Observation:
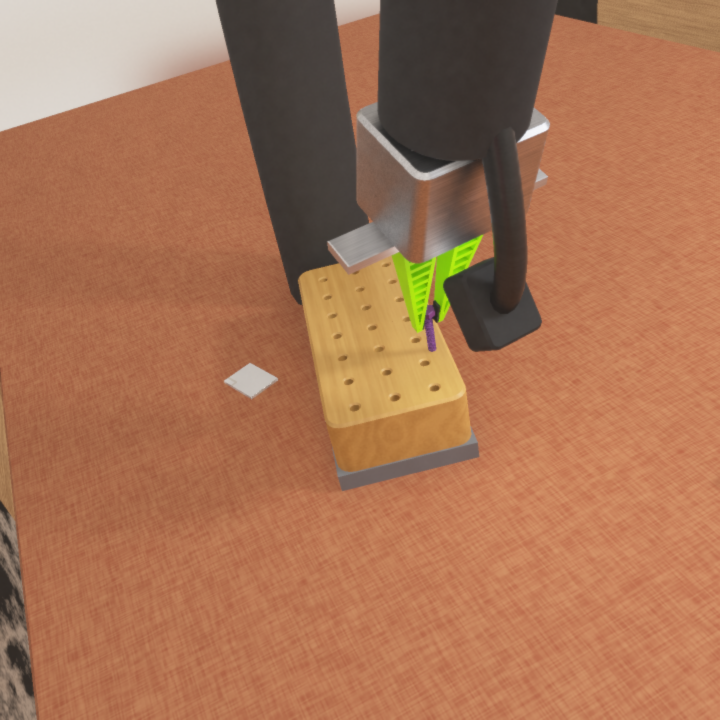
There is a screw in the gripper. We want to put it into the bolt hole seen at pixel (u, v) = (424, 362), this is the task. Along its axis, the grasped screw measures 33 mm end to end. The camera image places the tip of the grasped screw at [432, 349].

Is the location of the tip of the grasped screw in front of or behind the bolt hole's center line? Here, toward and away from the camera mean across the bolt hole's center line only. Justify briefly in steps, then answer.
Bottom at [432, 349], bolt hole at [424, 362]
Gap along the axis ≈ 0.6 mm
Pushed straight in, it lands at [432, 349]
Its miss has a component of 11.1 px away from the viewer
Scale that way ≈ 1.04 px/mm
Offset = 11.1 / 1.04 = 10.7 mm
Final answer: behind
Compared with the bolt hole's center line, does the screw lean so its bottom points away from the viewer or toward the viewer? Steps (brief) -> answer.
If it were straight, the screw would be seen about 53° from end-on
It's seen about 42° from end-on
Its tail end leans 53 - 42 = 11° toward the viewer, so its bottom points away from the viewer
Final answer: away
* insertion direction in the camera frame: [0.18, 0.78, 0.60]
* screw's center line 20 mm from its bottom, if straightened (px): [428, 321]
